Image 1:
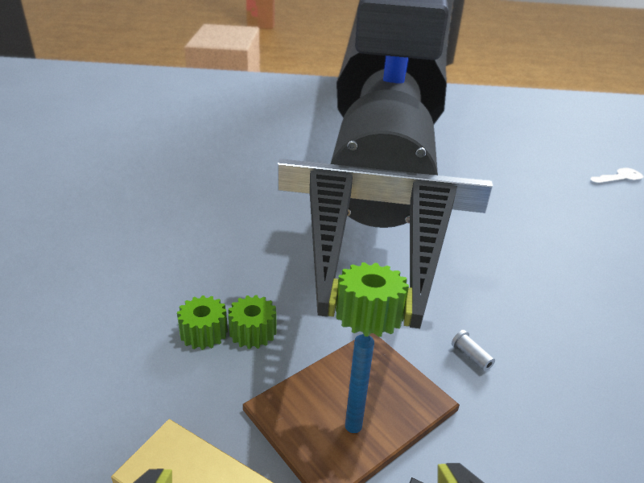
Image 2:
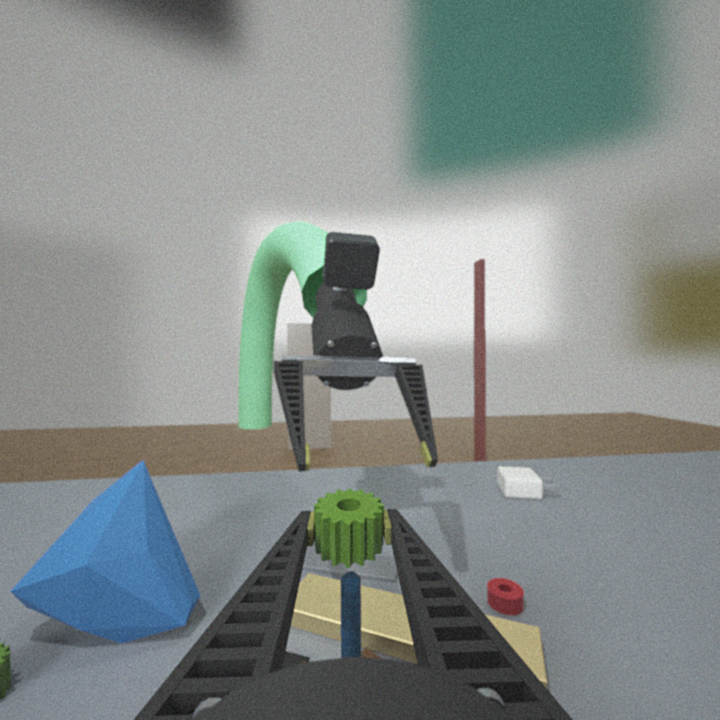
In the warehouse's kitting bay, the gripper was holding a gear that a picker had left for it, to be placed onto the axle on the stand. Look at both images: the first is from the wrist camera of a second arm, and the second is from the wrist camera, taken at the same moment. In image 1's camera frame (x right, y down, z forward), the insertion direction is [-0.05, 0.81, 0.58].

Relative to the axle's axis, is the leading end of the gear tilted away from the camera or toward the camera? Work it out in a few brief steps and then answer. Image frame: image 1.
If it were straight, the gear would be seen about 48° from end-on
It's seen about 54° from end-on
Its top leans 54 - 48 = 6° away from the camera, so its leading end points toward the camera
So: Toward
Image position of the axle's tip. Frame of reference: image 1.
(364, 338)
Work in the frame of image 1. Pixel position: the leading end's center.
(369, 315)
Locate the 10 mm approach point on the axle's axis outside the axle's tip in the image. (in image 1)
(367, 319)
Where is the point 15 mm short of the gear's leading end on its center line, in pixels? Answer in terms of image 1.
(373, 282)
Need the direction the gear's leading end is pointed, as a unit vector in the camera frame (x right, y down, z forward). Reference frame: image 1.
[-0.06, 0.87, 0.48]
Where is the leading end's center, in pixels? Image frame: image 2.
(349, 544)
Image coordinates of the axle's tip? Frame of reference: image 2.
(350, 574)
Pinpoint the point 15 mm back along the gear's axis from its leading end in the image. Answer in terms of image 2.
(348, 507)
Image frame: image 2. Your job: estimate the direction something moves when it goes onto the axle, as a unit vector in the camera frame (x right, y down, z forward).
[0.01, 1.00, 0.01]
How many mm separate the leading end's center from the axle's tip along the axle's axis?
11.9 mm
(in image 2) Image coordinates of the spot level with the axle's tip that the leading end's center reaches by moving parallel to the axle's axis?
(349, 575)
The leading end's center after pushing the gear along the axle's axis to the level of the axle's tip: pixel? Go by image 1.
(366, 337)
